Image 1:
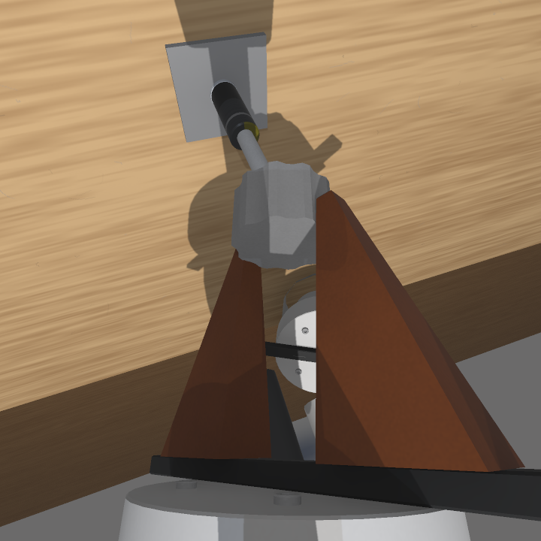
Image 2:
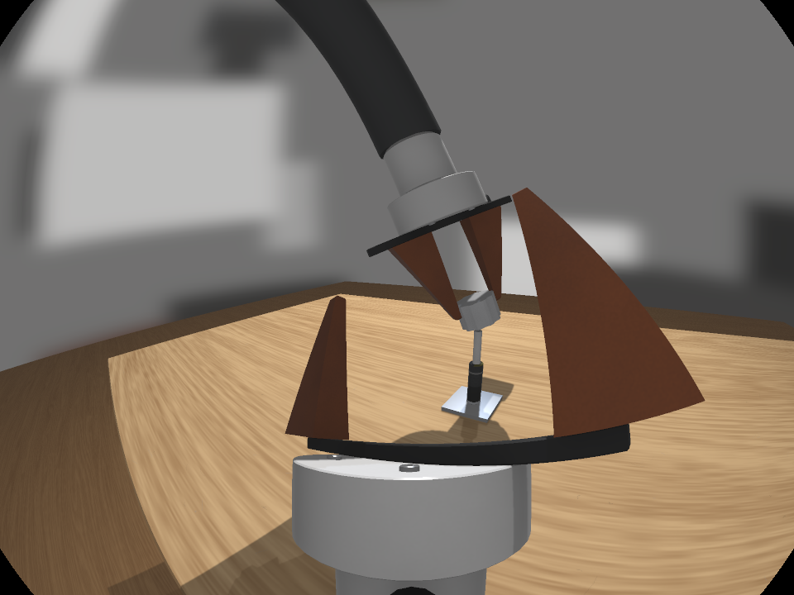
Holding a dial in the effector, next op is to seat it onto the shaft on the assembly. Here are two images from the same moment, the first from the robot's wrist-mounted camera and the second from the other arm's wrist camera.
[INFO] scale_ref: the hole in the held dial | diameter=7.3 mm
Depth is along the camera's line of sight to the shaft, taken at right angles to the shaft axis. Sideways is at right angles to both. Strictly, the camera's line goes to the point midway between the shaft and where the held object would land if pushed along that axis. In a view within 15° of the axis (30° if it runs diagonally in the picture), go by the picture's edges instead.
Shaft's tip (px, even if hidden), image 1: [266, 180]
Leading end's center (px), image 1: [282, 195]
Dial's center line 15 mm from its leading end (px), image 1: [283, 230]
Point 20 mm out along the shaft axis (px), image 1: [284, 216]
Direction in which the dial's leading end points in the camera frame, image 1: [0.00, -0.89, 0.45]
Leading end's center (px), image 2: [481, 321]
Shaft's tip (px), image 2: [478, 330]
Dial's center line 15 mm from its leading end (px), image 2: [476, 305]
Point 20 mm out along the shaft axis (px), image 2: [479, 307]
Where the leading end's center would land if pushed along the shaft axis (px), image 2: [481, 331]
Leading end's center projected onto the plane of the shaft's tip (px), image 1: [274, 180]
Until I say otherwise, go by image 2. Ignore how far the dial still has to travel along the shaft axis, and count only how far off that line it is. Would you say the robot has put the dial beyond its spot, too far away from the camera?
No
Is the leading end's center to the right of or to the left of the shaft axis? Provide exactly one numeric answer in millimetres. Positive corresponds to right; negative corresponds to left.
2.7
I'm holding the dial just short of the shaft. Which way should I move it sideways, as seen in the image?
Left.
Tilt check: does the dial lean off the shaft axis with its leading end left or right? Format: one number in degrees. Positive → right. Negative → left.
20
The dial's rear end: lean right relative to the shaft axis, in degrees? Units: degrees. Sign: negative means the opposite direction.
-20
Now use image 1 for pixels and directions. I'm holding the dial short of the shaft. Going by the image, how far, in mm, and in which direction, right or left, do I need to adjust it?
2.6 mm, left
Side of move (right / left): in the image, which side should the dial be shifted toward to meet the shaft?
Left
